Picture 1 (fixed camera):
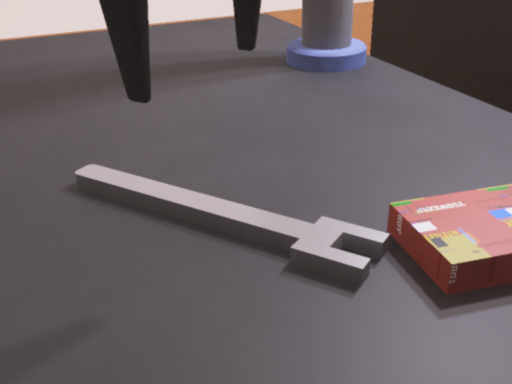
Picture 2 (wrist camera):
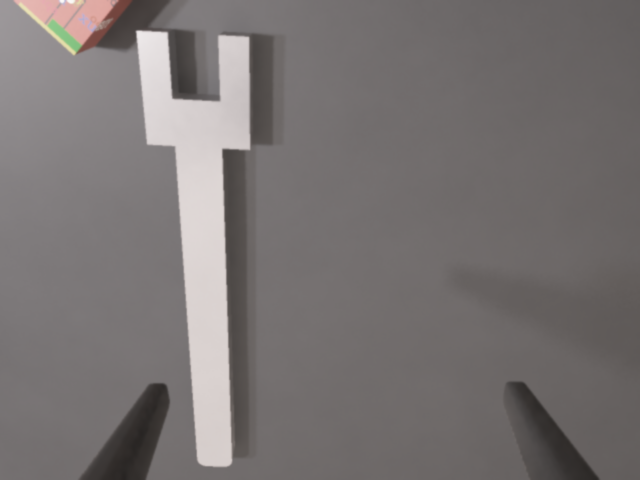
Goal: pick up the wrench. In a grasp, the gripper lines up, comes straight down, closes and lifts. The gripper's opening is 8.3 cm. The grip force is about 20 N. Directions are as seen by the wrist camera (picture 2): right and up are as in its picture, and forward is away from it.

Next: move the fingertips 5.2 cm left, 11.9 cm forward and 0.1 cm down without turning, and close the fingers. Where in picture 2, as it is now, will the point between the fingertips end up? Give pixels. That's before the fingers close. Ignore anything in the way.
(214, 325)

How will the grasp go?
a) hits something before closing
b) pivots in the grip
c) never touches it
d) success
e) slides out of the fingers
d
